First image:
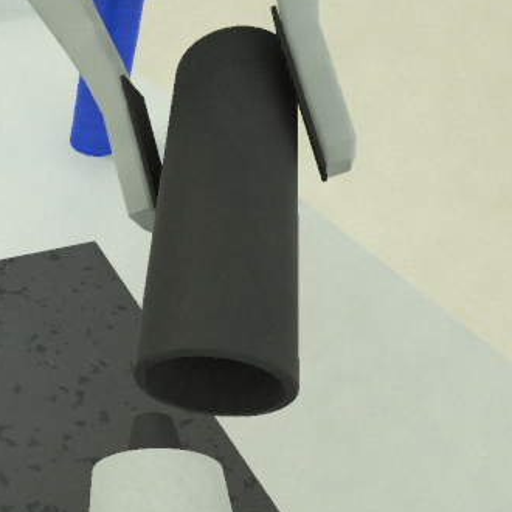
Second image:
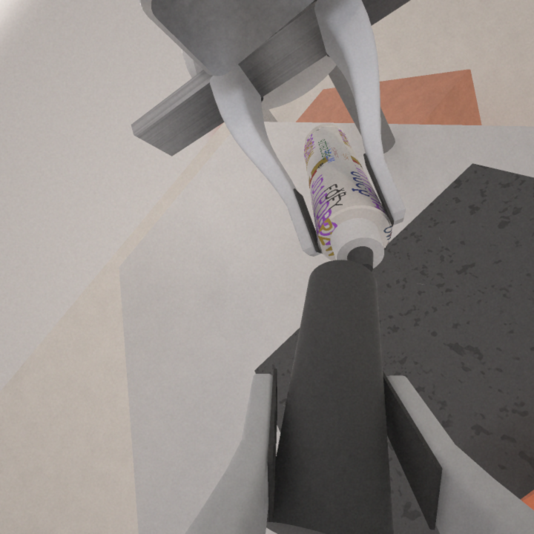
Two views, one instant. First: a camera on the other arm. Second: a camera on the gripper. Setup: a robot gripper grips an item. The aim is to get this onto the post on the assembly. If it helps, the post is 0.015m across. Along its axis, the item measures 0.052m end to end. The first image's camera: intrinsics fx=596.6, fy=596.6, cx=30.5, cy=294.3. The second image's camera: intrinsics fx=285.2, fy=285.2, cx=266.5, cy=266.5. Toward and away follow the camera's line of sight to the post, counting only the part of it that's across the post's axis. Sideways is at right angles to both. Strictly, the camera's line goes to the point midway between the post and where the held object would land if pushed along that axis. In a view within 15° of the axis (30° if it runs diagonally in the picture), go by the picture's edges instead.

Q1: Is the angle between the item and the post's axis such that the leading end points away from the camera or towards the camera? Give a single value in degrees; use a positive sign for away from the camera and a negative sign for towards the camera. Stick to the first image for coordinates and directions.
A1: +3.5
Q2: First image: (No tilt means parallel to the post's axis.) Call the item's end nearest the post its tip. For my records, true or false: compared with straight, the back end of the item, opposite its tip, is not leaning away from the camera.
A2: True
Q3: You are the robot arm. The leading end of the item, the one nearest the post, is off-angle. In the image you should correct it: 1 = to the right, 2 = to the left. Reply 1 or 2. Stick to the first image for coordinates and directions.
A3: 1
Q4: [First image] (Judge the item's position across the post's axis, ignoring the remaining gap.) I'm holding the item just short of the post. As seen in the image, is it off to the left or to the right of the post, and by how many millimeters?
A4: To the right, 6.8 mm
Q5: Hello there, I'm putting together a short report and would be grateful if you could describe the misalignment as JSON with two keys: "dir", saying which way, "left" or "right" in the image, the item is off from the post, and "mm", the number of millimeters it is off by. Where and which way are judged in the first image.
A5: {"dir": "right", "mm": 6.8}
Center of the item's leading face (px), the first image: [212, 387]
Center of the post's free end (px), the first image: [152, 420]
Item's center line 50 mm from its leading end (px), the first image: [233, 88]
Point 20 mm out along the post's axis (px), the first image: [142, 279]
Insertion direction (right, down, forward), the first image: [-0.05, 0.81, -0.59]
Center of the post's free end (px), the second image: [364, 269]
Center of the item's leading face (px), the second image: [341, 284]
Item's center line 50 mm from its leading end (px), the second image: [327, 521]
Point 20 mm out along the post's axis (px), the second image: [383, 329]
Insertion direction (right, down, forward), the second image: [0.04, -0.66, 0.75]
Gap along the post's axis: 3.7 mm
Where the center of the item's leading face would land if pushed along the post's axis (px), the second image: [339, 275]
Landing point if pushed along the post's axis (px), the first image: [216, 417]
